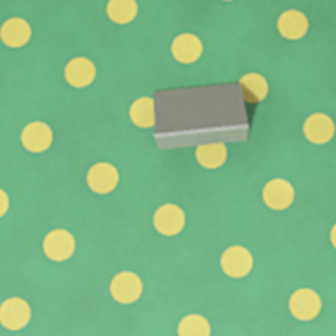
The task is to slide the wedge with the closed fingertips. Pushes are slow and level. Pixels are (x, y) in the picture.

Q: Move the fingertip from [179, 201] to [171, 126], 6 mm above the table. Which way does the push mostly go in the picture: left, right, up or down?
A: up

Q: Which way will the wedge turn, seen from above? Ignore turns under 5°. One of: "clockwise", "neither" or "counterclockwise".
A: clockwise
